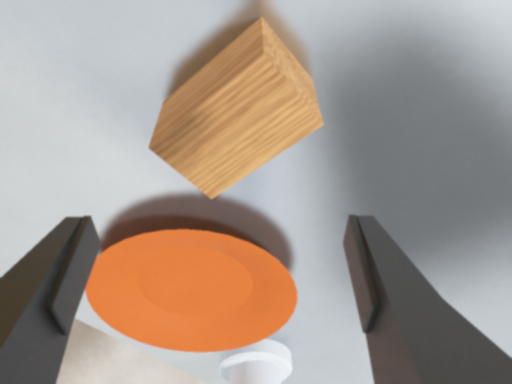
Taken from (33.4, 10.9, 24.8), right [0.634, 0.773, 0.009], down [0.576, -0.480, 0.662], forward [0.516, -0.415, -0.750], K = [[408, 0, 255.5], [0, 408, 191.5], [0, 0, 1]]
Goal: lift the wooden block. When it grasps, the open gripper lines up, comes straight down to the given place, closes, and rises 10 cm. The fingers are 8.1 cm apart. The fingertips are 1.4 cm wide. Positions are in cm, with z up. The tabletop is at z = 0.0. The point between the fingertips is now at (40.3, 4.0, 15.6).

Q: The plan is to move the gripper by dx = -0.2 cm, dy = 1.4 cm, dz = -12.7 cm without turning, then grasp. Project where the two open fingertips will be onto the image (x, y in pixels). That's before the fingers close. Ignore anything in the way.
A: (175, 44) and (324, 45)

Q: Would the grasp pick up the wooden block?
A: No.

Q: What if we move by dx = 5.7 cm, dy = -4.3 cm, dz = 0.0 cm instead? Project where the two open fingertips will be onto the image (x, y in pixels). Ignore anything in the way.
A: (146, 340) and (329, 339)

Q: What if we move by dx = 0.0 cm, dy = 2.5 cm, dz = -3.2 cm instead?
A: (164, 134) and (389, 134)

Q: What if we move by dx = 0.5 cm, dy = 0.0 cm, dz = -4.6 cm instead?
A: (137, 154) and (332, 154)

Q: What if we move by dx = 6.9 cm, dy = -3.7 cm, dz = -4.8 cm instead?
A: (187, 261) and (337, 260)

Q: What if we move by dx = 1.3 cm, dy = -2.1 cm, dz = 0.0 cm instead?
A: (91, 273) and (314, 272)

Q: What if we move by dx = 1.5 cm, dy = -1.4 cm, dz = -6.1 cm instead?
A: (140, 164) and (312, 163)

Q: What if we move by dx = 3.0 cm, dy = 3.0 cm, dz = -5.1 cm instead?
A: (232, 148) and (421, 148)
